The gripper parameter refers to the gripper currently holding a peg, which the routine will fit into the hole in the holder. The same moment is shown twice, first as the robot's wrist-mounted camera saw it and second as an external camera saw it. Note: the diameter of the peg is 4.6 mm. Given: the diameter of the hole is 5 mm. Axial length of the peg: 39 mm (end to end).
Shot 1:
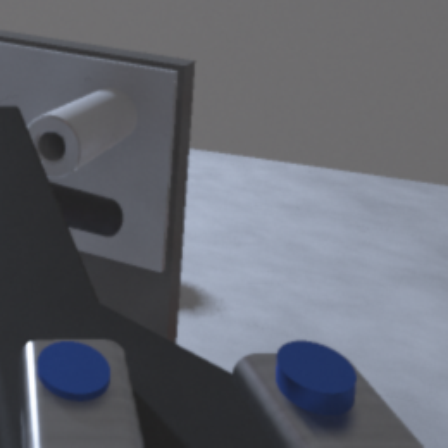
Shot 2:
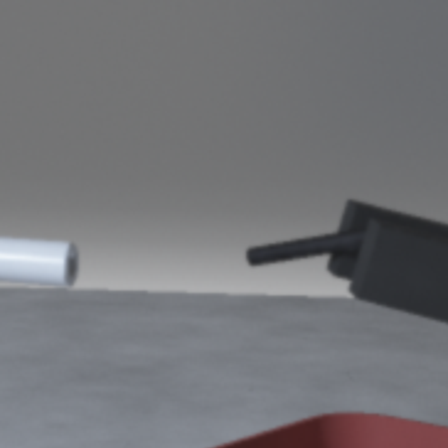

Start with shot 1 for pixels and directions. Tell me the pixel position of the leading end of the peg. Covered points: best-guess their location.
(112, 218)
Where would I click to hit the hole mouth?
(50, 146)
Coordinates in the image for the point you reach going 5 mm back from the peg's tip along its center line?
(85, 211)
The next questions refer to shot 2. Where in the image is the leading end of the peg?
(250, 257)
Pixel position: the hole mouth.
(72, 265)
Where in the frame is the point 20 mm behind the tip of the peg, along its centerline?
(313, 246)
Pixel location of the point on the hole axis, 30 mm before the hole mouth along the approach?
(195, 274)
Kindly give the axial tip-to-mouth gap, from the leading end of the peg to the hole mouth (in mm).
38.0
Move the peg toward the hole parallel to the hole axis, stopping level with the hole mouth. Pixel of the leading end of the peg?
(99, 246)
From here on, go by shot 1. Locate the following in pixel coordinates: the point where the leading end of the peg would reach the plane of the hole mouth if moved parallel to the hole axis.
(173, 162)
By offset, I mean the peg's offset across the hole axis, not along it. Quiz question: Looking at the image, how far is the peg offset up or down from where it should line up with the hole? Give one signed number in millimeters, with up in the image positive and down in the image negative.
-0.6 mm
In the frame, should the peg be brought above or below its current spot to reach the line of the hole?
Above
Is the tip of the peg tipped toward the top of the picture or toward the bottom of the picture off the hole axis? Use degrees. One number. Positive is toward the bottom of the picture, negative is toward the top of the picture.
18
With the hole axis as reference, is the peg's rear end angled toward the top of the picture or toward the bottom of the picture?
Up
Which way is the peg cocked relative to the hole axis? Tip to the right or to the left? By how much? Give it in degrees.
26 degrees right
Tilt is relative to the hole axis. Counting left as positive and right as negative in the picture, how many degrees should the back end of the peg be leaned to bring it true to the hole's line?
-26°
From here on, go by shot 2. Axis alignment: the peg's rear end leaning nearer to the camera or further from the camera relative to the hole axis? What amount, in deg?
31 degrees nearer
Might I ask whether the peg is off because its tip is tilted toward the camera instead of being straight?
No
